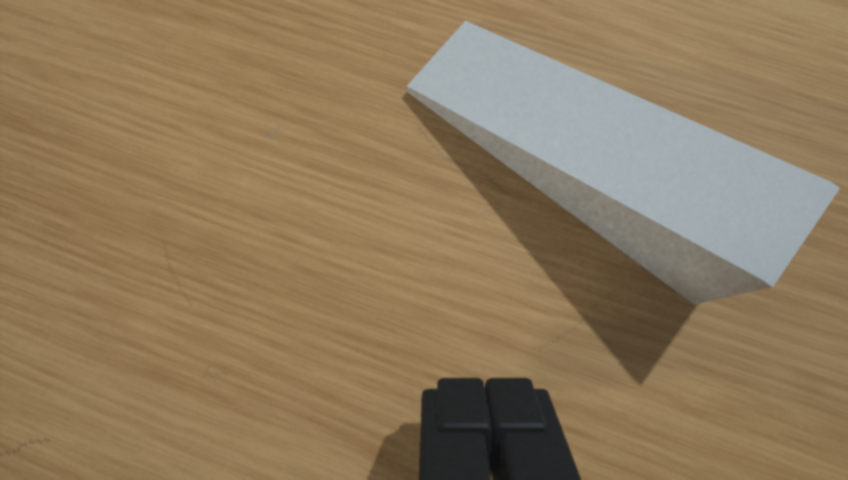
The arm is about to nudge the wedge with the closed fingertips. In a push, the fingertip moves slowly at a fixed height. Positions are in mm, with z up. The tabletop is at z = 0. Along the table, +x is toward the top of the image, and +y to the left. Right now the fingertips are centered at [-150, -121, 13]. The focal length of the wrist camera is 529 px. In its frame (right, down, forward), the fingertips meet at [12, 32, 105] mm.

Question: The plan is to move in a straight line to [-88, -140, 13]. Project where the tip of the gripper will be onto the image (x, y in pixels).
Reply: [562, 118]

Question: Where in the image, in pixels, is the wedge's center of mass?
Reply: [625, 170]

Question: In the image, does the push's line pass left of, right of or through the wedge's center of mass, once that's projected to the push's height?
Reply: Left of it

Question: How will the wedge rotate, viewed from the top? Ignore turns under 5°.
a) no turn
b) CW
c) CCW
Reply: b
